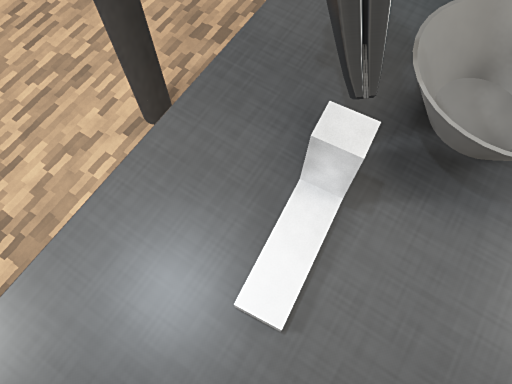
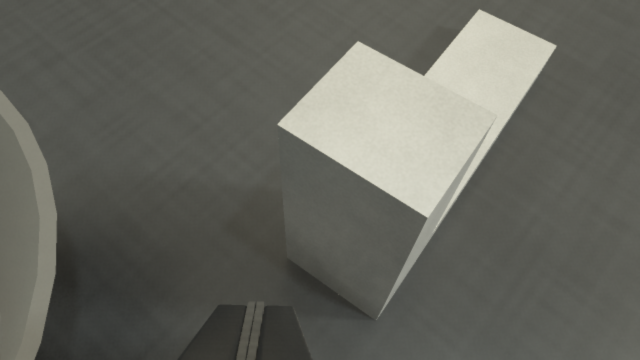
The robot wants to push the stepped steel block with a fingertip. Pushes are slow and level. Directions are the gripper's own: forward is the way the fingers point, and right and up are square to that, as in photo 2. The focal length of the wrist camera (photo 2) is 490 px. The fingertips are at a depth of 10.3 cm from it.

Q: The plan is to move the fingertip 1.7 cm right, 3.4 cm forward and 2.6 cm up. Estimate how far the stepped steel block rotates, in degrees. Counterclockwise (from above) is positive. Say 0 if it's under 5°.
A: -6

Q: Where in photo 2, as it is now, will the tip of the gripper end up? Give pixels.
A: (335, 157)

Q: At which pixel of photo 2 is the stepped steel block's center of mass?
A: (407, 163)

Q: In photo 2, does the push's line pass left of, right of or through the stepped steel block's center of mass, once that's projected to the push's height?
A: Left of it
